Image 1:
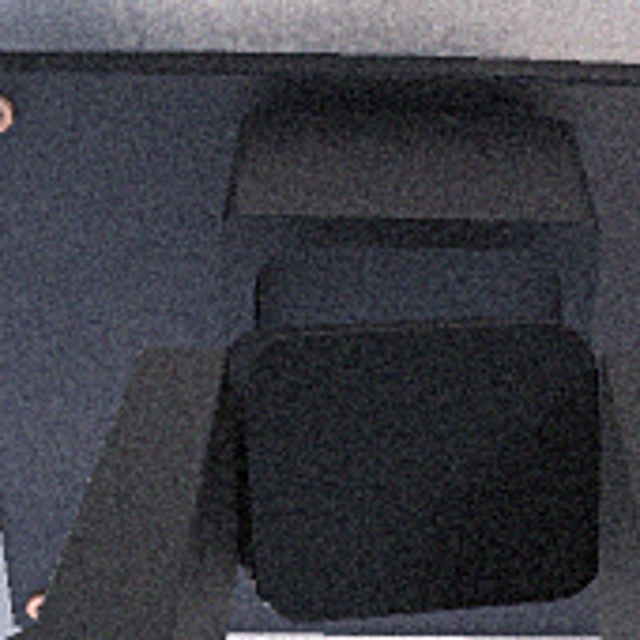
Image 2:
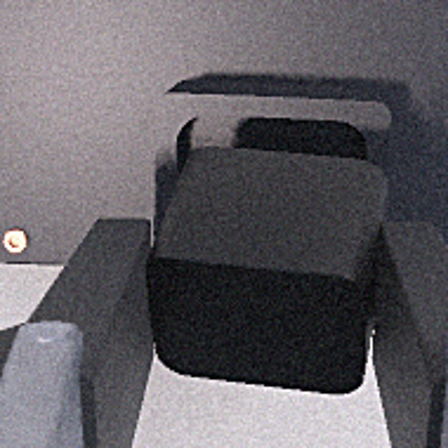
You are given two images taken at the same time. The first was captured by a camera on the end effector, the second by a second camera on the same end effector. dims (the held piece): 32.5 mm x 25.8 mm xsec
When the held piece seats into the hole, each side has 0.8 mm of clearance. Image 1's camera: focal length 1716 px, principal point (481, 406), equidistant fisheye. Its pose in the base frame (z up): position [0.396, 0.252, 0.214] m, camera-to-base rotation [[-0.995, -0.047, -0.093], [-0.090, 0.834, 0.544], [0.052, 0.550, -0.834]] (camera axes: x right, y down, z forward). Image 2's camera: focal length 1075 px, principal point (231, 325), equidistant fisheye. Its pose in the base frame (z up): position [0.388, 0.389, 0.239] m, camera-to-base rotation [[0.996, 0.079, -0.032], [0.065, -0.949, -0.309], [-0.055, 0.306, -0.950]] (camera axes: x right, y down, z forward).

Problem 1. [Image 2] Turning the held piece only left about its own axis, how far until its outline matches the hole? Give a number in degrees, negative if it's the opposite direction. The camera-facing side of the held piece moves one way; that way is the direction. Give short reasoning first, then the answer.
Across its leading end, its midline runs from (191, 204) to (387, 224)
Matched to the hole, that would run from (191, 202) to (386, 226)
So it's rolled about 2° left
So: -2
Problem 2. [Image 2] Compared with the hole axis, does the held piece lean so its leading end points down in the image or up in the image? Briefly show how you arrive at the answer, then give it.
Leading end at (287, 214)
20 mm back along its center line: (263, 301)
If it were straight, that would be at (287, 242)
The difference has a component of 64.0 px down in the image
At about 6.57 px/mm, that's 64.0 / 6.57 = 9.7 mm
Its back end leans asin(9.7 / 20) = 29° that way, so its leading end points up in the image
So: up
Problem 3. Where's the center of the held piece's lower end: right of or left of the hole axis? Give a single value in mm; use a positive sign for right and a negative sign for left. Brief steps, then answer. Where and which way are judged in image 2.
Leading end at (287, 214), hole at (269, 193)
Gap along the axis ≈ 17.6 mm
Pushed straight in, it lands at (288, 193)
Its miss has a component of 18.2 px right
Scale that way ≈ 5.6 px/mm
Offset = 18.2 / 5.6 = 3.2 mm
So: 3.2
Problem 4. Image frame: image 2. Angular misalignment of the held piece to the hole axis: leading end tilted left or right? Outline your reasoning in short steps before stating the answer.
Leading end at (287, 214)
20 mm back along its center line: (263, 301)
If it were straight, that would be at (287, 242)
The difference has a component of 23.6 px left
At about 6.8 px/mm, that's 23.6 / 6.8 = 3.5 mm
Its back end leans asin(3.5 / 20) = 10° that way, so its leading end points right
So: right
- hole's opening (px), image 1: (406, 356)
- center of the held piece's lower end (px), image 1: (378, 446)
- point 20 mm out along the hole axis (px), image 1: (409, 458)
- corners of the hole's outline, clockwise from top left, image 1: (253, 245), (567, 252), (548, 458), (257, 453)
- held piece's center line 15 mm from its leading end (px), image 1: (404, 459)
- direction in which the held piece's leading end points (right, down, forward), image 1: [-0.23, -0.06, 0.97]
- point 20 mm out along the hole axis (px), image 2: (267, 217)
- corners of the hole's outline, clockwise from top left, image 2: (176, 114), (369, 122), (360, 272), (173, 264)
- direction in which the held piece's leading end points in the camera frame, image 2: [0.22, -0.72, 0.66]
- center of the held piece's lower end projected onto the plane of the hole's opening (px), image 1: (377, 356)
